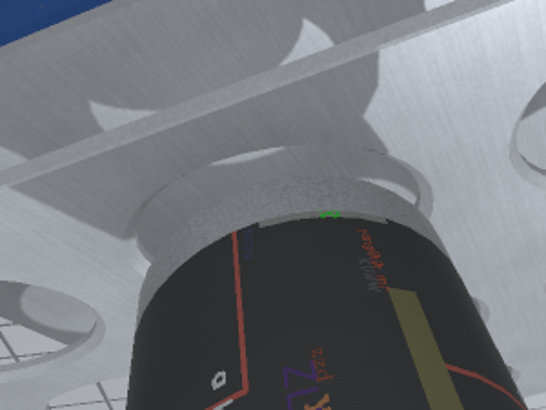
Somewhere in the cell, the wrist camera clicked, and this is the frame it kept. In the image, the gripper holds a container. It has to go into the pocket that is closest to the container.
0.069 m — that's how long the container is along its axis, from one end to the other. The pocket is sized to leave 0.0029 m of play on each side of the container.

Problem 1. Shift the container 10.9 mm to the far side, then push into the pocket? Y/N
No. Swing the container's tail end 21 deg to the far side, pivoting on its leading end. Then make that move, and guide it straight in.

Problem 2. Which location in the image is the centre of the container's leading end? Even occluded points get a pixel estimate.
(296, 293)

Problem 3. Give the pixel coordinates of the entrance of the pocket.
(282, 234)

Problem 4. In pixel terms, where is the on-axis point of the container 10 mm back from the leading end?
(308, 359)

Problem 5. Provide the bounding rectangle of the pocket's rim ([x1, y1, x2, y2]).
[135, 152, 422, 295]

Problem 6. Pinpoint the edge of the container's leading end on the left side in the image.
(156, 321)

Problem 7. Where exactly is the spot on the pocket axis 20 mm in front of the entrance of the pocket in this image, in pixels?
(300, 367)

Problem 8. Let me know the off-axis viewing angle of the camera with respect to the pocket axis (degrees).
65 deg

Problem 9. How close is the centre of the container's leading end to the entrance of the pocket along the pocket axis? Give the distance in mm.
13.9 mm

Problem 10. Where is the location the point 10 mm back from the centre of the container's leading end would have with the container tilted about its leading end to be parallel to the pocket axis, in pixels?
(307, 374)

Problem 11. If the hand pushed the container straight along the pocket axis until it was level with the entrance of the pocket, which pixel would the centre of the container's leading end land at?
(283, 202)

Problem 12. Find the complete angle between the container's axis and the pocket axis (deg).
21 deg
